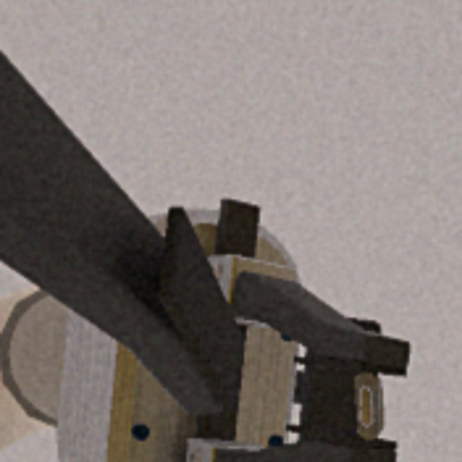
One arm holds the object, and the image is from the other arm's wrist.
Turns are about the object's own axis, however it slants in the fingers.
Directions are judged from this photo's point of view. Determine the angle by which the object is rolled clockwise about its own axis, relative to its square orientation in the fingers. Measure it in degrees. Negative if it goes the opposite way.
-11
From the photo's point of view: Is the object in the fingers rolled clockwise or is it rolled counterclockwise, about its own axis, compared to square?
Counterclockwise
